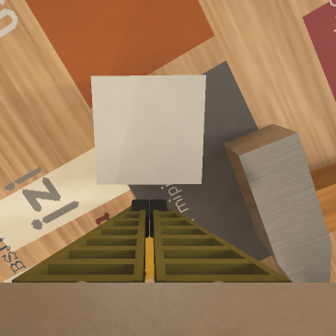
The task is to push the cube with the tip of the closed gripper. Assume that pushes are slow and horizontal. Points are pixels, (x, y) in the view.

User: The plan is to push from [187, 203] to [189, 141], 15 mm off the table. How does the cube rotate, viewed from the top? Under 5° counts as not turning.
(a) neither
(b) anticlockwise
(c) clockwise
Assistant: b
